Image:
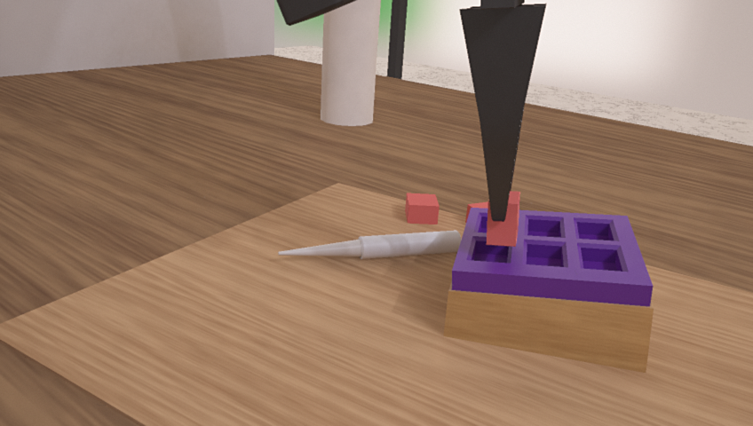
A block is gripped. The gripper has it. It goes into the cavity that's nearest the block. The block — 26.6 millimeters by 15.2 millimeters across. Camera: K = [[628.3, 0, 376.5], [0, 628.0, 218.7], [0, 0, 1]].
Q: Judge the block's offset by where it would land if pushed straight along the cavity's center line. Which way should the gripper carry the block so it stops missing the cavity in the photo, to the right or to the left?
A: It should carry it to the left.
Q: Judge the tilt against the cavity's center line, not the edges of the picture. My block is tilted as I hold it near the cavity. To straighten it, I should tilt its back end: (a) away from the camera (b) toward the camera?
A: b
